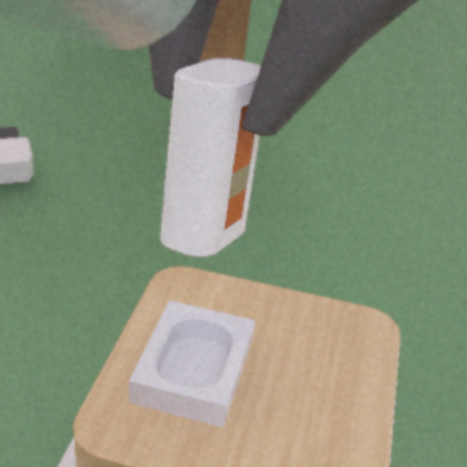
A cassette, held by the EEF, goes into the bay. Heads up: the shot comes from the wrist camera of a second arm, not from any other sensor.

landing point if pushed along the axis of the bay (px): (192, 335)
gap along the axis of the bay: 3.1 cm
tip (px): (203, 235)
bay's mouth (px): (195, 349)

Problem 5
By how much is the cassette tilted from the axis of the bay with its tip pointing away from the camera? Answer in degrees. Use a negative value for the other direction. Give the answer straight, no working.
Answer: -8

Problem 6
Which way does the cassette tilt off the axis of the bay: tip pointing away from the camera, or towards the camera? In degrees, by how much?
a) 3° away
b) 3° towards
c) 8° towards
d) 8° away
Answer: c

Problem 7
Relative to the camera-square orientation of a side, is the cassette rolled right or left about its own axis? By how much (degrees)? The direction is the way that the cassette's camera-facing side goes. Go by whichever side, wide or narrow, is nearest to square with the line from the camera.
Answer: left, 26°
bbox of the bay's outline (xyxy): [156, 316, 233, 385]
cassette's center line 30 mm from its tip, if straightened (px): (215, 113)
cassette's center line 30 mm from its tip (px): (219, 106)

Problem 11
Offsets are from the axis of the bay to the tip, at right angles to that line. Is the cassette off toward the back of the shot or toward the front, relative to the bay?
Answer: Toward the back

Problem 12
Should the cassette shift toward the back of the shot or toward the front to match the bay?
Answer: Toward the front
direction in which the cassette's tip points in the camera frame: [-0.09, 0.84, 0.53]

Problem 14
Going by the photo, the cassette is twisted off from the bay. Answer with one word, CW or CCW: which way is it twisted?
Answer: CW
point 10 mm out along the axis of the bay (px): (199, 319)
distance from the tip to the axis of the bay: 0.5 cm
